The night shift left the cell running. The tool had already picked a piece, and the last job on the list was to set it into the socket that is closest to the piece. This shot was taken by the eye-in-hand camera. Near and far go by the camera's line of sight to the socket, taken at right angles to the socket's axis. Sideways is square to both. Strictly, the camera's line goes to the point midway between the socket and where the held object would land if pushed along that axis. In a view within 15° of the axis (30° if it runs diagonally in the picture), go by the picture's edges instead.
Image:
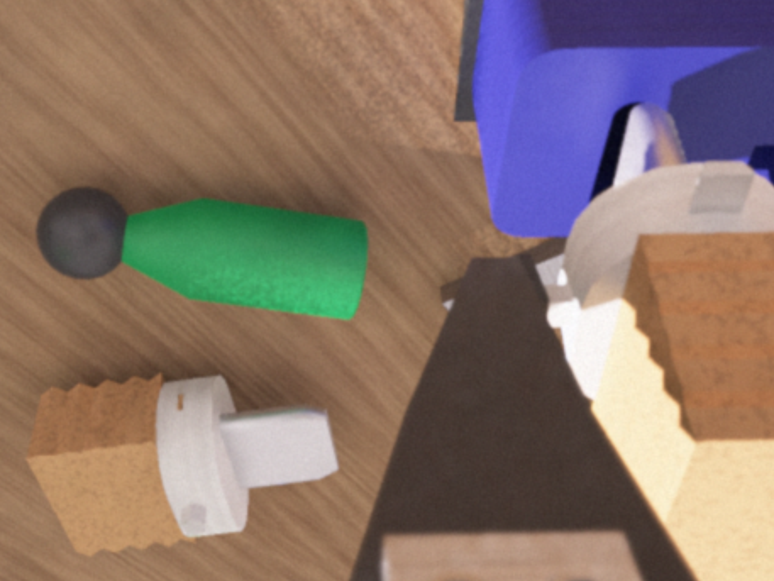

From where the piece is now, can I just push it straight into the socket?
Not yet. Swing the piece's rear end 3.8° away from the camera, pivoting on its leading end. Move the piece 0.003 m left and 0.006 m away from the camera. Then guide it straight in.

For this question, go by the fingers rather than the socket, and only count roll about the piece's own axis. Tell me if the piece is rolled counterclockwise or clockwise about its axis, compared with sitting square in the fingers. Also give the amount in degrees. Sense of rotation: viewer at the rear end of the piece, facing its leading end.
0.0°

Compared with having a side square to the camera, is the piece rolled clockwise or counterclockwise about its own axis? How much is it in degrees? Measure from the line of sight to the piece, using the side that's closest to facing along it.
Clockwise, 21.6°
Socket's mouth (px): (620, 159)
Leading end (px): (636, 150)
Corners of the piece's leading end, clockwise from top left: (633, 103), (662, 103), (638, 194), (612, 194)
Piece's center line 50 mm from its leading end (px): (709, 406)
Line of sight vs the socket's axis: 48.0°
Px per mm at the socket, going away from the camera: 4.0
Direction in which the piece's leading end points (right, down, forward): [-0.01, -0.73, 0.68]
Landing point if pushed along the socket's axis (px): (630, 132)
